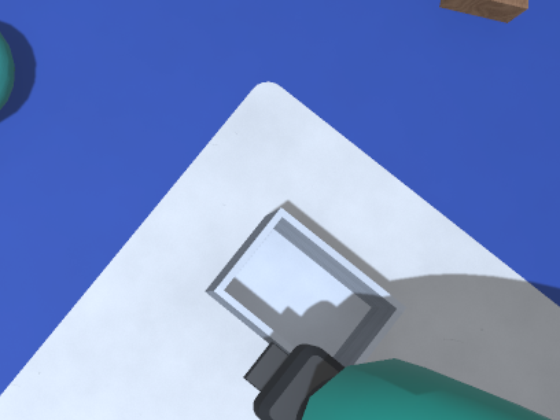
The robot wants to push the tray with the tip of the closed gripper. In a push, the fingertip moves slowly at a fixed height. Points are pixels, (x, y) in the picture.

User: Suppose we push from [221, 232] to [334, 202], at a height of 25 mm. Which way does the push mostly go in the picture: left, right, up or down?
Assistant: right

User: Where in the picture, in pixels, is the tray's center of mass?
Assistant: [298, 299]

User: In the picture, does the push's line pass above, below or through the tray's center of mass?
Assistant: Above it

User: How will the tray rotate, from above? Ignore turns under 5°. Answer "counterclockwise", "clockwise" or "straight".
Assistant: clockwise
